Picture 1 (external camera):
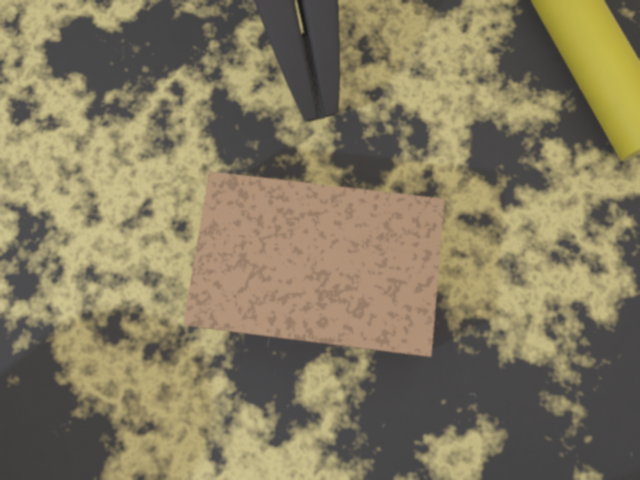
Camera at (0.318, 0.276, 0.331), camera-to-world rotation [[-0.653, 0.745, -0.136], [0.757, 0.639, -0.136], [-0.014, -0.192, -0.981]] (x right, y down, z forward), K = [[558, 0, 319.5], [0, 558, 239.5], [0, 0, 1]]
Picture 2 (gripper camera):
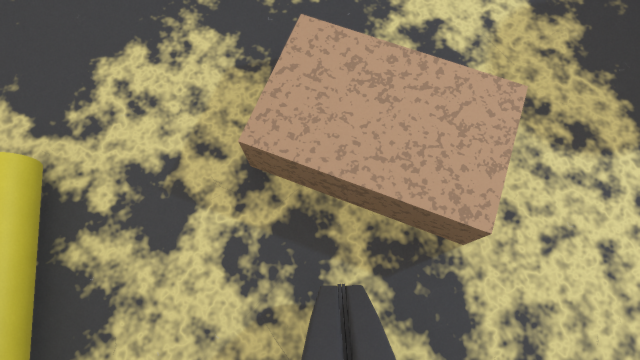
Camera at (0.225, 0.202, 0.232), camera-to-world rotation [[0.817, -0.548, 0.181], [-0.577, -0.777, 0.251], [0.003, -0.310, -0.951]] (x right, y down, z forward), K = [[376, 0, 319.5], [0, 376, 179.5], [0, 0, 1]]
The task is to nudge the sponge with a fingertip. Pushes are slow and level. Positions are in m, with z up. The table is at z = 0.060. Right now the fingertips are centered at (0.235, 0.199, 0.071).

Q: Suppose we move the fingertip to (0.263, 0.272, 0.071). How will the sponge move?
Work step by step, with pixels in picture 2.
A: The push goes from (340, 293) to (297, 126).
In picture 2, it goes mostly up.
The center of mass is at (381, 128).
The push's line passes left of the center of mass.
Pushing up, left of the center of mass, turns it clockwise.
Answer: It slides, and turns clockwise by about 25° (seen from above).
